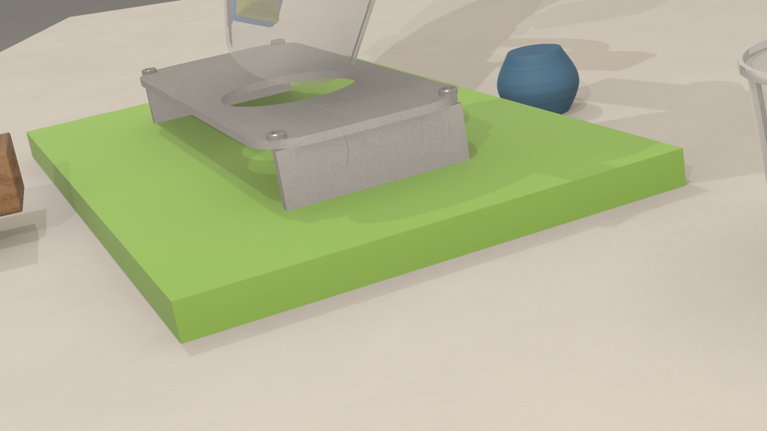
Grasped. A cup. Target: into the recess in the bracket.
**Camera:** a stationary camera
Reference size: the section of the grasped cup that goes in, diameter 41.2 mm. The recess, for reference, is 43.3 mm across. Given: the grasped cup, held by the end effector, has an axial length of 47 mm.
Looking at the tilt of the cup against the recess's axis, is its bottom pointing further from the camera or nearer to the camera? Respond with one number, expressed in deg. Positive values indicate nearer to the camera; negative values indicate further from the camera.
-31

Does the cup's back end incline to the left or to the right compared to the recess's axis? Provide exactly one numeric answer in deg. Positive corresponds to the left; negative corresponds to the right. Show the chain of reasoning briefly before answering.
Bottom at (292, 42)
10 mm back along its center line: (295, 16)
If it were straight, that would be at (286, 10)
The difference has a component of 7.9 px to the right
At about 3.27 px/mm, that's 7.9 / 3.27 = 2.4 mm
Its back end leans asin(2.4 / 10) = 14° that way, so its bottom points to the left
Answer: -14

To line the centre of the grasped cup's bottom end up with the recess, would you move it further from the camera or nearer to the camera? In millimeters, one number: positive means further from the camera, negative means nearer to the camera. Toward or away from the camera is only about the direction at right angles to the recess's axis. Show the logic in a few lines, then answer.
Bottom at (292, 42), recess at (289, 88)
Gap along the axis ≈ 13.8 mm
Pushed straight in, it lands at (300, 85)
Its miss has a component of 0.7 px further from the camera
Scale that way ≈ 0.62 px/mm
Offset = 0.7 / 0.62 = 1.1 mm
Answer: -1.1

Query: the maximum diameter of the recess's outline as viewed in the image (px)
138 px

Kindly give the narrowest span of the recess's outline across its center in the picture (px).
27 px

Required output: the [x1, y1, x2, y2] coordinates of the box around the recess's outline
[221, 70, 357, 106]

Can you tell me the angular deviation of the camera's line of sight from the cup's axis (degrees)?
52°

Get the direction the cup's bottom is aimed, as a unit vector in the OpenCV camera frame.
[-0.16, 0.68, 0.71]

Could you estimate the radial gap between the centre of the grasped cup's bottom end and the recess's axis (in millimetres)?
3.8 mm
